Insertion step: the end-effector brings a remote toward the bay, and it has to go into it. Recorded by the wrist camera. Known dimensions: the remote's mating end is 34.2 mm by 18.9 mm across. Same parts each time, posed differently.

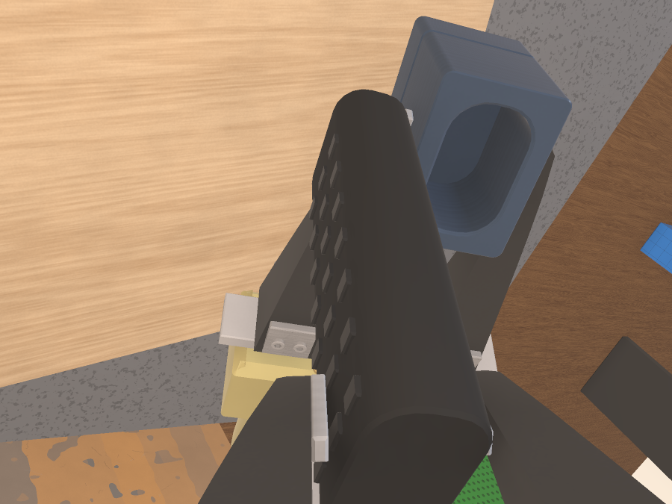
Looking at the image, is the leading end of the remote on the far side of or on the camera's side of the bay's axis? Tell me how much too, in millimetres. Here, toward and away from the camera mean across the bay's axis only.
Camera's side, 19.1 mm
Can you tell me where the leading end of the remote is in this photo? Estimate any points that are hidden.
(358, 151)

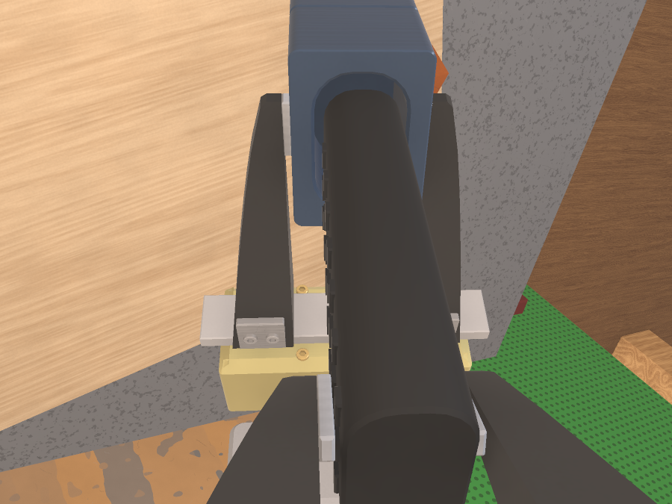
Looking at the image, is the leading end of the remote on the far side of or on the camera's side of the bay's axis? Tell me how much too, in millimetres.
0.0 mm
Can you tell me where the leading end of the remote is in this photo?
(360, 151)

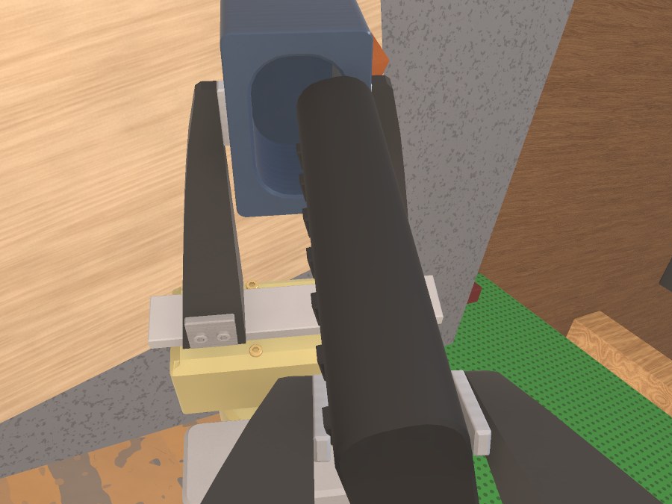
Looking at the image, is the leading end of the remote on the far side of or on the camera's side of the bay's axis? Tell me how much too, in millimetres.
Far side, 2.6 mm
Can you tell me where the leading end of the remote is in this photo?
(342, 138)
